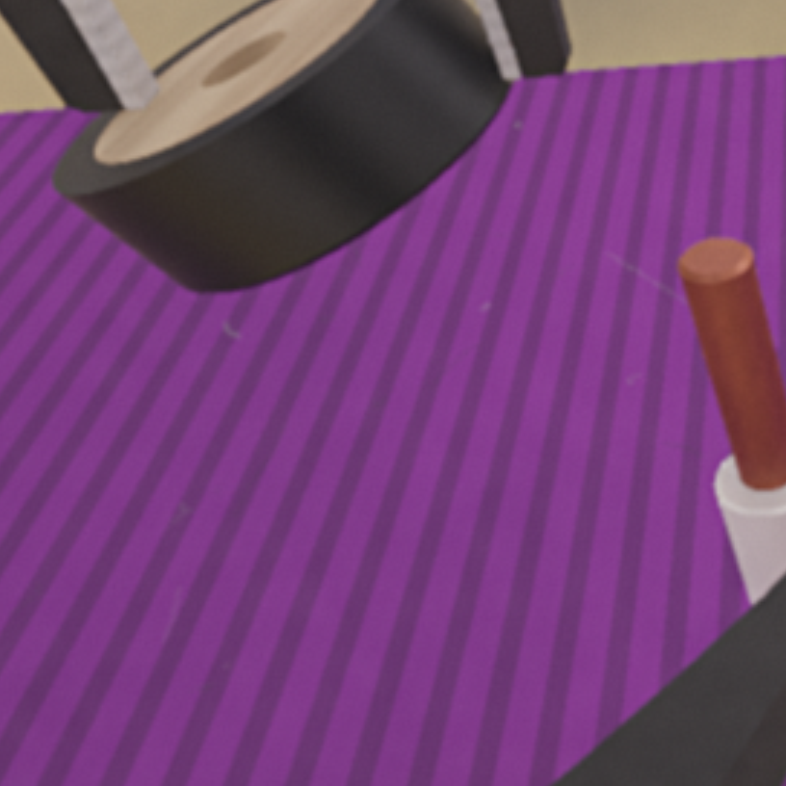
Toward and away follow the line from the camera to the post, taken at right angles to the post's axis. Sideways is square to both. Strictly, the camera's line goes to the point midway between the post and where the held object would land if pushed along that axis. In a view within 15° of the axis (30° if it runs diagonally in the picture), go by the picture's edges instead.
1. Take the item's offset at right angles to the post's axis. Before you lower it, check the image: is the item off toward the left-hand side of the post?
Yes
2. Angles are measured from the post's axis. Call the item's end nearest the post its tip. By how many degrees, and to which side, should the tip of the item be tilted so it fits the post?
21° to the left
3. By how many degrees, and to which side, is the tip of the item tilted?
21° to the right
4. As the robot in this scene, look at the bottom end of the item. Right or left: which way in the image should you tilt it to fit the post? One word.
left
